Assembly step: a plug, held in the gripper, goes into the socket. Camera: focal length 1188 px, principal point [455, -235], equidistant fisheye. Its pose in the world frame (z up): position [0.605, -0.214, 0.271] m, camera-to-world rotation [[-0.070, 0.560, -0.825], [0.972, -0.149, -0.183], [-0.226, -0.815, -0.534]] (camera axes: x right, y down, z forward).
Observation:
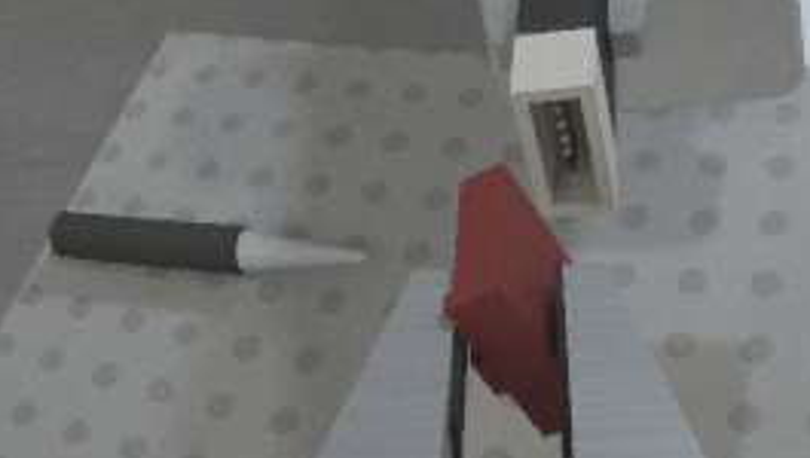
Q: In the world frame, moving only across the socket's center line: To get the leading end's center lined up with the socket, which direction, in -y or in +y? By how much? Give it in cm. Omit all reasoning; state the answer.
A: +y, 0.3 cm

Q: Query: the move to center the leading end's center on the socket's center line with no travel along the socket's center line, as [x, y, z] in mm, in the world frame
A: [0.5, 3.2, -3.5]

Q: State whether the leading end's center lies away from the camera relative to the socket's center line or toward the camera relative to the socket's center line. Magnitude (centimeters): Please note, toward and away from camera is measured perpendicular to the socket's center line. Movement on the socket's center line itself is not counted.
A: toward, 0.3 cm

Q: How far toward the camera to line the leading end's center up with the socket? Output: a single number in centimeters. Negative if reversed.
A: -0.3

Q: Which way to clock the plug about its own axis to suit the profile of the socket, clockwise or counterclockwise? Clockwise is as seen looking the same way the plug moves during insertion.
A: clockwise

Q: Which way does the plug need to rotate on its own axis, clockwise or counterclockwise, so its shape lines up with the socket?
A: clockwise

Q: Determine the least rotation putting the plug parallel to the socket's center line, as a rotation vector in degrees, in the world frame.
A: [1, 12, -6]

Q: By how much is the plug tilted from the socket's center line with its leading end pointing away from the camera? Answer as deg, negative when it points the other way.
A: +13

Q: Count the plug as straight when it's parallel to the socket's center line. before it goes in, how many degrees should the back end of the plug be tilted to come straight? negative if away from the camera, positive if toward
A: -13°

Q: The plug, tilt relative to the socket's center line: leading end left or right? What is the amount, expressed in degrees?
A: left, 3°

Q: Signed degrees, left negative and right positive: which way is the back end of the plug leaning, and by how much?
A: +3°

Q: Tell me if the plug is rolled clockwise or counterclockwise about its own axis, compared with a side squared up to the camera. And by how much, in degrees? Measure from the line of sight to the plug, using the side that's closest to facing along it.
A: counterclockwise, 28°

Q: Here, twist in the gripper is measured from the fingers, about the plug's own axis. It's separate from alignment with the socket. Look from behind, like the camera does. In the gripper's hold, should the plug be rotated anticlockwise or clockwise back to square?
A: It should be rotated clockwise by 27 degrees.

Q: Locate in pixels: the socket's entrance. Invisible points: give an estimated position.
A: [565, 155]

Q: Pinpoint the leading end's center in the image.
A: [521, 227]

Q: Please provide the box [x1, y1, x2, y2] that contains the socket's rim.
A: [527, 97, 600, 208]

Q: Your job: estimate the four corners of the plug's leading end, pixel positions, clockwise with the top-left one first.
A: [460, 179], [503, 159], [580, 271], [539, 289]

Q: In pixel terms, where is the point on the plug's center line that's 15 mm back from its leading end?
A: [523, 330]

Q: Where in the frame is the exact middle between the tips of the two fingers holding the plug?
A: [511, 283]

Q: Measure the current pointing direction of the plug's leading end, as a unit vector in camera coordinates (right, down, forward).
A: [0.04, -0.23, 0.97]

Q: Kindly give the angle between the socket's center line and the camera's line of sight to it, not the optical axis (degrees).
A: 45°

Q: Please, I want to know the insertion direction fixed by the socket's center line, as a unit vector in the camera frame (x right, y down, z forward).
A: [0.10, -0.44, 0.89]

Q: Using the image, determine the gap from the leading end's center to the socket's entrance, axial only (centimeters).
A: 1.3 cm

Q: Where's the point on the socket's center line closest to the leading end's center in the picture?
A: [561, 247]

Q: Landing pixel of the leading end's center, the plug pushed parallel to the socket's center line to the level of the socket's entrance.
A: [529, 135]

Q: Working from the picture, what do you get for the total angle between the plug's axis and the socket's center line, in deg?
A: 13°
